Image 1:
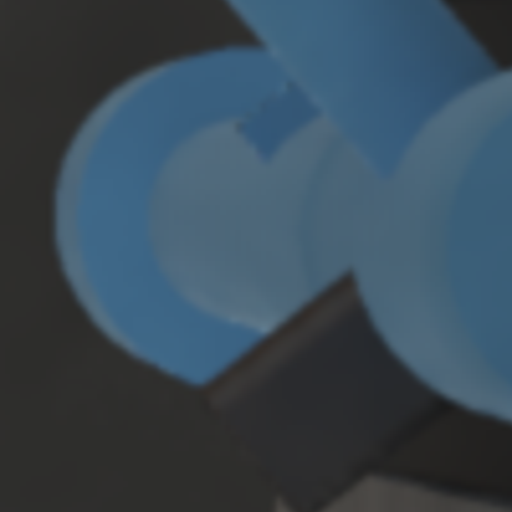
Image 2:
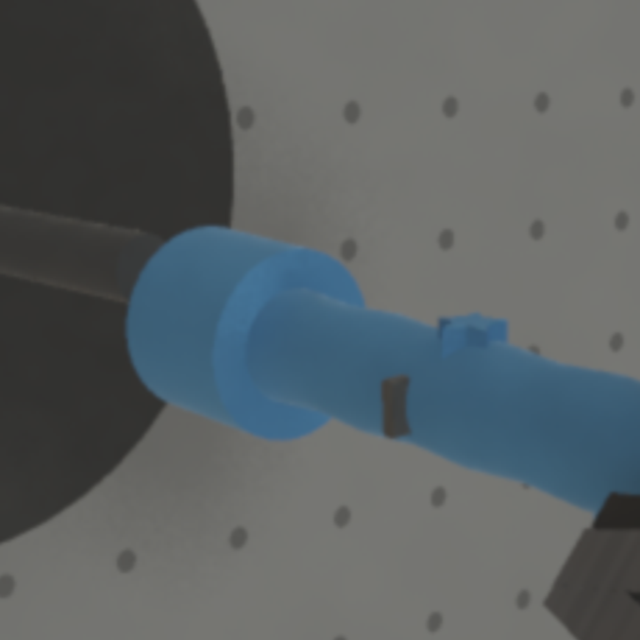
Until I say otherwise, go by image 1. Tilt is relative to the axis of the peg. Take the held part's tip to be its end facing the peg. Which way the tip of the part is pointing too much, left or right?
It points too much to the left.
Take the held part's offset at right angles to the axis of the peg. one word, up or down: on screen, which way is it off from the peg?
up
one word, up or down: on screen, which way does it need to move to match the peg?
down
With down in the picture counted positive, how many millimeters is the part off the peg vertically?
-2.2 mm
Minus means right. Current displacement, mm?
1.2 mm
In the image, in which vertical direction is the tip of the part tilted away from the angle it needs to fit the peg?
Down
